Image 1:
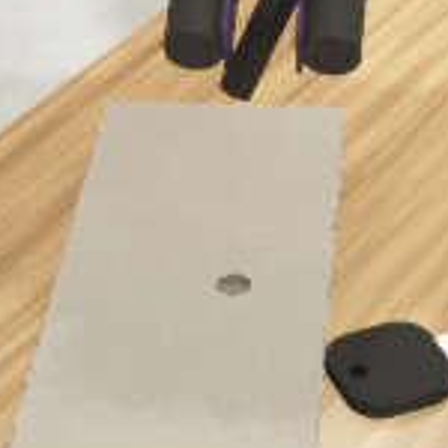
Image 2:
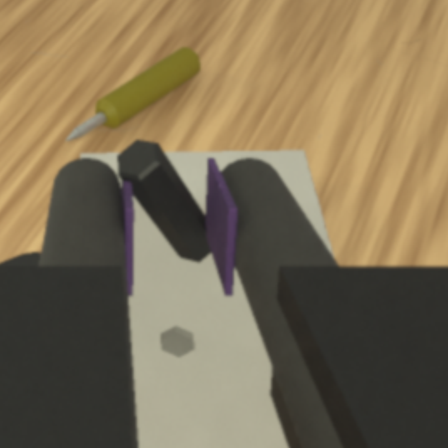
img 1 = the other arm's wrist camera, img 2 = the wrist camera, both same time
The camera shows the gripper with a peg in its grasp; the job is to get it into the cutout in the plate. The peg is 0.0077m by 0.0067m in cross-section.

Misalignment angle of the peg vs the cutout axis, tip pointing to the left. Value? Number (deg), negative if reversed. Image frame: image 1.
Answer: 25.7
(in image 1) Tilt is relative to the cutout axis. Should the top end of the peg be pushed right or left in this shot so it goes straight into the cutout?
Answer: Left.
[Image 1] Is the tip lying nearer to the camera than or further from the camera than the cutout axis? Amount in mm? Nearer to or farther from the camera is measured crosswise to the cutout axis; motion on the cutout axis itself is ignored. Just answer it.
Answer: Further, 8.9 mm
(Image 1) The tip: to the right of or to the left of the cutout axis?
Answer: Right
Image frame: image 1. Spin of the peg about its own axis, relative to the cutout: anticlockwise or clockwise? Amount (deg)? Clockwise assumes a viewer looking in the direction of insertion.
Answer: Clockwise, 1.3°
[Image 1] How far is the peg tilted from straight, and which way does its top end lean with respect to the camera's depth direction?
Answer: 7.5 degrees, top end away from the camera
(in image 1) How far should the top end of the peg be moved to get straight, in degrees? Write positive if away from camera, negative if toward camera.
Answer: -7.5°
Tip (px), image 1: (233, 92)
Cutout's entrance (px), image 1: (233, 284)
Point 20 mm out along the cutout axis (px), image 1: (232, 206)
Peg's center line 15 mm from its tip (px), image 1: (266, 24)
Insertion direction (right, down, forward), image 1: [0.04, 0.68, 0.73]
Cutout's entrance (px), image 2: (177, 341)
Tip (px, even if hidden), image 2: (198, 244)
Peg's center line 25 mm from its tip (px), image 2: (143, 166)
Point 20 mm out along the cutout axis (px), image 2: (183, 281)
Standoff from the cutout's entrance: 40.6 mm
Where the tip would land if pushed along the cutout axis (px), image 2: (182, 377)
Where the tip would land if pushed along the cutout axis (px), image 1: (236, 259)
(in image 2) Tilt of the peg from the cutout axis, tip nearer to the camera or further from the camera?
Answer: Further
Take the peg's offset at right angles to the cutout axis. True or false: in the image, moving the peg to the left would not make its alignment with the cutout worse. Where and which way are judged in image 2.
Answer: True
